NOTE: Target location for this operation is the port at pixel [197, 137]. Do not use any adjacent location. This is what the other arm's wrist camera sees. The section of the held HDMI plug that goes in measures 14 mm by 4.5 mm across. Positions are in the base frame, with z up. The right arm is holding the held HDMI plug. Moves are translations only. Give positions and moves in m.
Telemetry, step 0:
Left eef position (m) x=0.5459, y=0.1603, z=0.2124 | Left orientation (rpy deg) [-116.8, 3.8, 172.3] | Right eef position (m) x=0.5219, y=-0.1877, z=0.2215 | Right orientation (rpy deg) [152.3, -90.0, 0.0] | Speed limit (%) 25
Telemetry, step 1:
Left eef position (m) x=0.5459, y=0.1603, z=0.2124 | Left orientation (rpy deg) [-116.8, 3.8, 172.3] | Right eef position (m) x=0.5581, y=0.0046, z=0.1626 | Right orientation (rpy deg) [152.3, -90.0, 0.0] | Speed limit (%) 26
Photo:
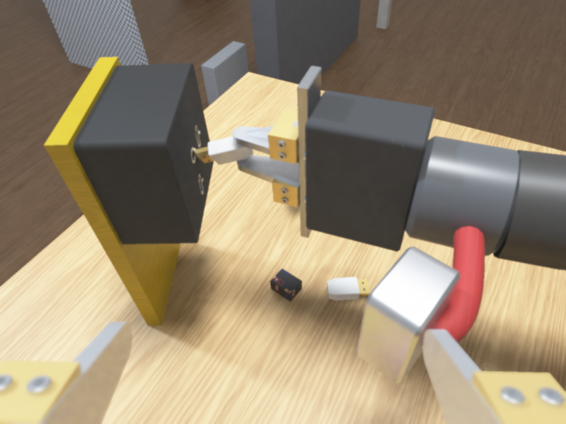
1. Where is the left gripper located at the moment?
x=0.5459, y=0.1603, z=0.2124

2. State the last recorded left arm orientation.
[-116.8, 3.8, 172.3]
